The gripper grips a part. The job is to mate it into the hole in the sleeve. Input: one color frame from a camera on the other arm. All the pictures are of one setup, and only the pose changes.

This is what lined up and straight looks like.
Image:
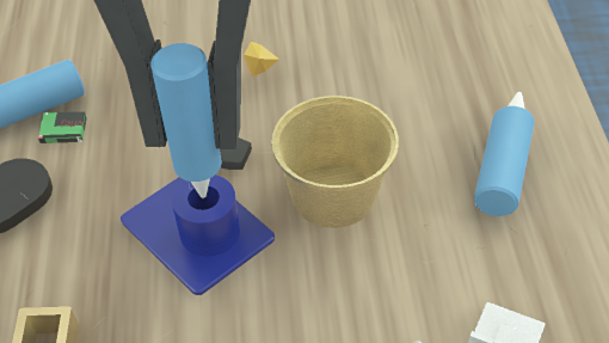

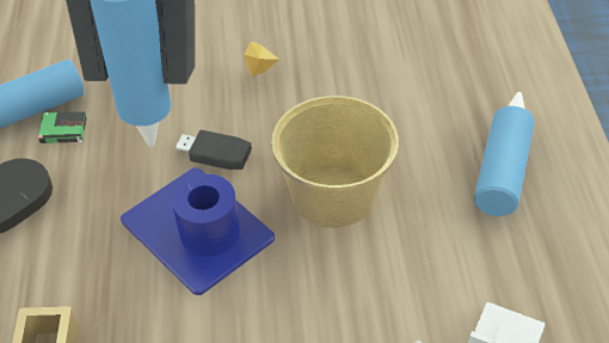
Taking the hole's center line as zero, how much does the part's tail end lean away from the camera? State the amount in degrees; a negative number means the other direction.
-2
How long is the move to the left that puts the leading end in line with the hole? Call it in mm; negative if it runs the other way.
-13.6
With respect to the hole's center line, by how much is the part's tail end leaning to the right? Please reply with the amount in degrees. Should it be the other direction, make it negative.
+2
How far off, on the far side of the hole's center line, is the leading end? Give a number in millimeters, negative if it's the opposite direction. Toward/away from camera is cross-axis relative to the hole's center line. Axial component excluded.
-3.1
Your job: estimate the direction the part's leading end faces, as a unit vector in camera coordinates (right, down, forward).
[0.00, 0.55, 0.83]
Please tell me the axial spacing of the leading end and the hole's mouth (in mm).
34.2 mm

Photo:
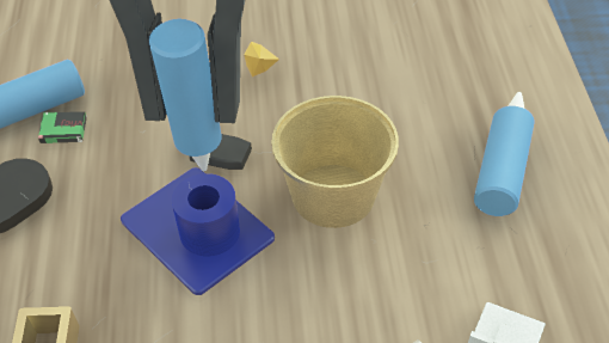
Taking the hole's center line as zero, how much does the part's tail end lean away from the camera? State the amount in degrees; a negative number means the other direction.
-3
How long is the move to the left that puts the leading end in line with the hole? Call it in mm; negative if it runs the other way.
+2.0
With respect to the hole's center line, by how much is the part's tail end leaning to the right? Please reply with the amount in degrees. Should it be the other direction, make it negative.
-1
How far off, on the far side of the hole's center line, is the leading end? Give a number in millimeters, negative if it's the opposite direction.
+9.2
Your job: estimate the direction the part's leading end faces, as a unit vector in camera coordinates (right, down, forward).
[0.05, 0.53, 0.85]
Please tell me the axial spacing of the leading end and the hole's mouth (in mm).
5.0 mm

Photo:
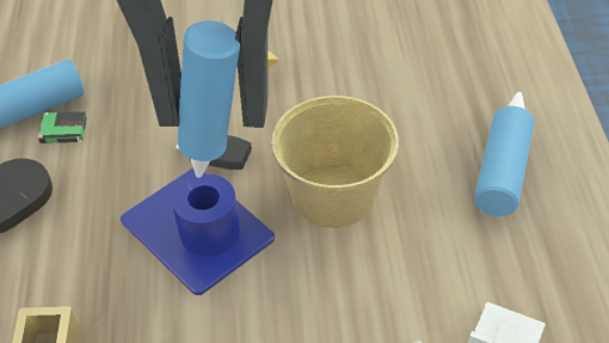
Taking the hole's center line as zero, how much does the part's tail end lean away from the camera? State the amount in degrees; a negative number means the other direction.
-3
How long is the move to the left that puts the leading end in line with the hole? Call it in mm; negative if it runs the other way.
-0.2
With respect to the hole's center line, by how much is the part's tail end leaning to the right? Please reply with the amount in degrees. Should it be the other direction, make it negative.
+10
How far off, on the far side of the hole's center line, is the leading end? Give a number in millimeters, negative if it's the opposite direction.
+4.4
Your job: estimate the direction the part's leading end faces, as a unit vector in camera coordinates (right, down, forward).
[-0.15, 0.55, 0.82]
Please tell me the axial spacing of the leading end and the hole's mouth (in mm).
7.2 mm

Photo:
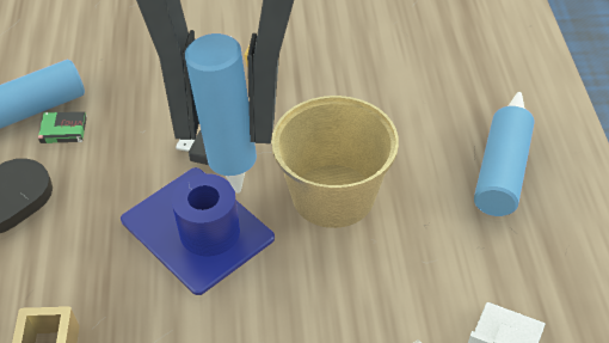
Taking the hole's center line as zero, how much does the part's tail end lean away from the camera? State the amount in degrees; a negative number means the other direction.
+1
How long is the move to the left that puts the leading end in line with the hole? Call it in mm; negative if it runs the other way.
+12.7
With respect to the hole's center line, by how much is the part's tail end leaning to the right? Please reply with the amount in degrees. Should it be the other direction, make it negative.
-2
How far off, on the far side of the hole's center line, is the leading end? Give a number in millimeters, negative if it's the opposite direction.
-3.5
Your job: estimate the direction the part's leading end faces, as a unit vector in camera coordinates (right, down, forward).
[0.08, 0.58, 0.81]
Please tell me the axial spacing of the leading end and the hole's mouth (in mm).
5.0 mm

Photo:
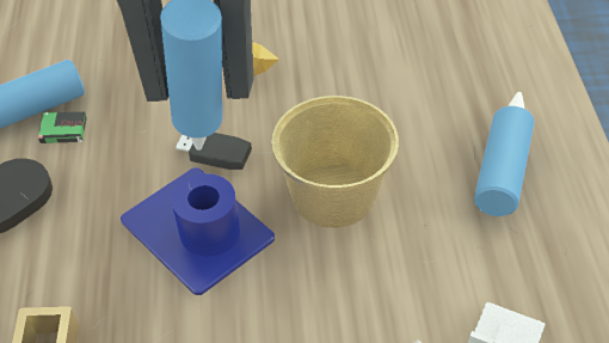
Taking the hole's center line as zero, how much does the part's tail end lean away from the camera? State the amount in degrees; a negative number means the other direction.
-9
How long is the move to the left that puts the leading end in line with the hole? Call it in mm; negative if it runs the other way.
+1.5
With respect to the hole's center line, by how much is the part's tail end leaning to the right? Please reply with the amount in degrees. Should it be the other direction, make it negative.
+4
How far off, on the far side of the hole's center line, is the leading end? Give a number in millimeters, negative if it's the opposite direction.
+4.8
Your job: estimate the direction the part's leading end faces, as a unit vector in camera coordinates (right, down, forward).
[-0.06, 0.44, 0.89]
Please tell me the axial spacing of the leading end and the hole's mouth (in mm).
20.8 mm

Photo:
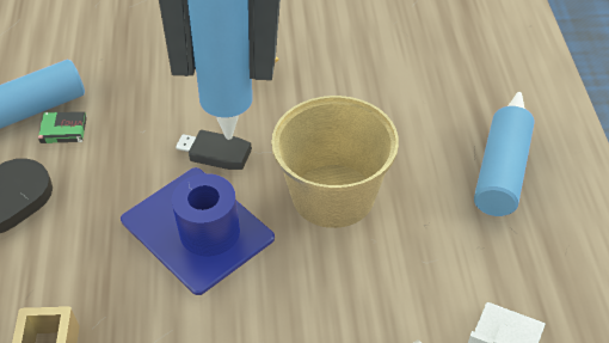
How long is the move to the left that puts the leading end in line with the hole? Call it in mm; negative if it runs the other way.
+11.9
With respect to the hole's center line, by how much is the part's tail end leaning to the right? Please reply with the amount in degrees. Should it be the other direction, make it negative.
+2
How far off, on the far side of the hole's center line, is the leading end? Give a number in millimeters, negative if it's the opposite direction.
-2.2
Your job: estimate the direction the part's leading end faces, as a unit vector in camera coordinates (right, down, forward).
[0.00, 0.57, 0.82]
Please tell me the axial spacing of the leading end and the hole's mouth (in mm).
30.7 mm

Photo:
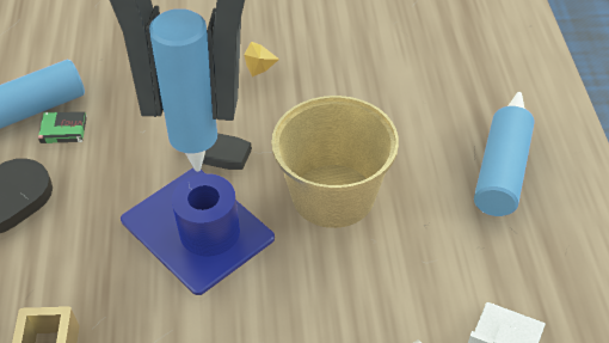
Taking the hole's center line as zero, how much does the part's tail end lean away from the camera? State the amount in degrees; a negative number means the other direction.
0
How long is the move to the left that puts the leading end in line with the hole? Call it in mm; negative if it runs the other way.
-0.2
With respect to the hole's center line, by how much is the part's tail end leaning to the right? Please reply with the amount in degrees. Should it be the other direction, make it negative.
+2
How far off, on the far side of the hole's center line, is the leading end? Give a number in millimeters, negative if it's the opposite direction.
+5.0
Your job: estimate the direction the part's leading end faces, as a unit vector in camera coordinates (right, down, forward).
[0.01, 0.57, 0.82]
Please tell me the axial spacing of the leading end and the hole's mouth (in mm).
10.0 mm
